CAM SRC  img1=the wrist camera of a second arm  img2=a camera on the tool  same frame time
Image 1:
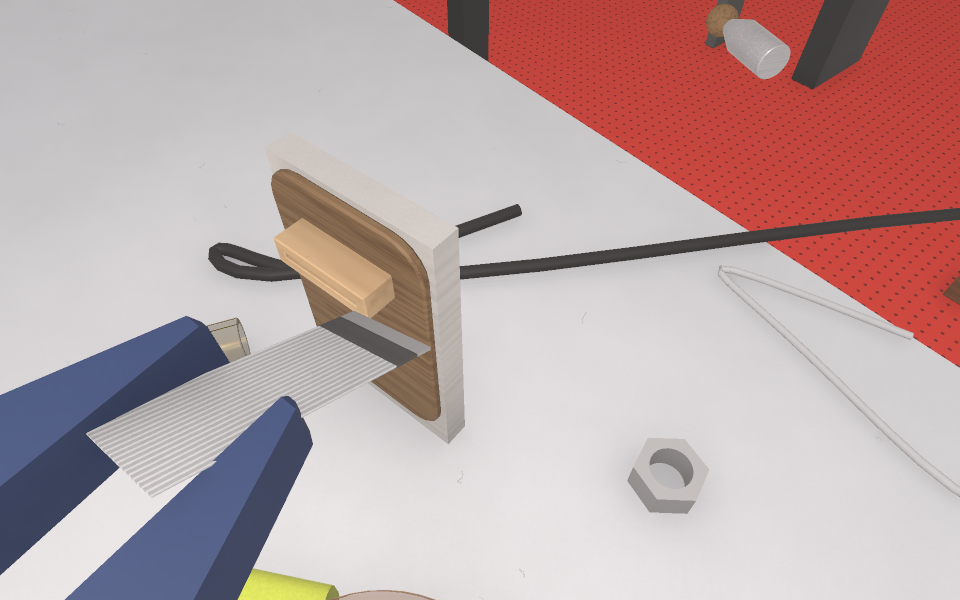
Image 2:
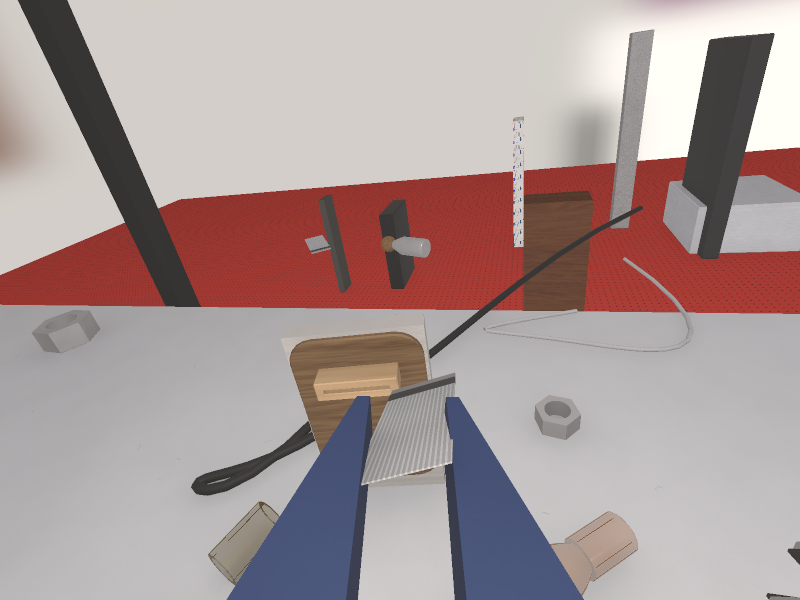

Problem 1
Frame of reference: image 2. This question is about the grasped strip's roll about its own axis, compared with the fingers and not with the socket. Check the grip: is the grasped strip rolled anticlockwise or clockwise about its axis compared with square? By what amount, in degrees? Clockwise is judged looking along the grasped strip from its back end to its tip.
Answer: 20° anticlockwise

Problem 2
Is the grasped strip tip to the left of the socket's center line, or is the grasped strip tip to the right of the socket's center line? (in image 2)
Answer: Right

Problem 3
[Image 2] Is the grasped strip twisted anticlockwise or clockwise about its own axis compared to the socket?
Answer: Anticlockwise

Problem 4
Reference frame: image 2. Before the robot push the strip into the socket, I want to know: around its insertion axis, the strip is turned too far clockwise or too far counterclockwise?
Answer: Too far counterclockwise

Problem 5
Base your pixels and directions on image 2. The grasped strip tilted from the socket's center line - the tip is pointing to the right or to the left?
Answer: Right

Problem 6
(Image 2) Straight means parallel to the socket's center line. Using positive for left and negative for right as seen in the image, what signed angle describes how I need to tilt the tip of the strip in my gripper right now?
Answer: 8°

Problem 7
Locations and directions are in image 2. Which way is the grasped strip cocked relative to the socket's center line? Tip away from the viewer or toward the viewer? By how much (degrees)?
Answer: 20° away

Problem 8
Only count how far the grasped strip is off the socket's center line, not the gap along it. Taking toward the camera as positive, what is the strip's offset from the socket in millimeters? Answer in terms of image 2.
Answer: 7.8 mm

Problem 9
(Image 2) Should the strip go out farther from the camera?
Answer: Yes
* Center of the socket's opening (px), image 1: (319, 278)
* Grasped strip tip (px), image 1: (390, 329)
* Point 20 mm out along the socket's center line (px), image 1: (251, 331)
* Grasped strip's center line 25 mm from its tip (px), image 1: (295, 373)
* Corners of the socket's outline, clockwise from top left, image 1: (284, 252), (354, 301), (355, 306), (285, 257)
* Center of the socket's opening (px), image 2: (356, 390)
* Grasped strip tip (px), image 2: (423, 382)
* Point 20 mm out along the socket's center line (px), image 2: (347, 432)
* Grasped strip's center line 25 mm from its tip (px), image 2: (416, 411)
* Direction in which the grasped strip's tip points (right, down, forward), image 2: [0.14, -0.15, 0.98]
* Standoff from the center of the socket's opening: 1.1 mm
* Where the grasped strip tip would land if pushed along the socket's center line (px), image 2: (423, 380)
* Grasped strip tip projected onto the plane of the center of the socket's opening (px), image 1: (394, 326)

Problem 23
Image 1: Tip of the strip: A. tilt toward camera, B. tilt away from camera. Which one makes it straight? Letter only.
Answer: A

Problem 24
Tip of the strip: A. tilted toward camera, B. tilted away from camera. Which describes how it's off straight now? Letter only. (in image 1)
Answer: B
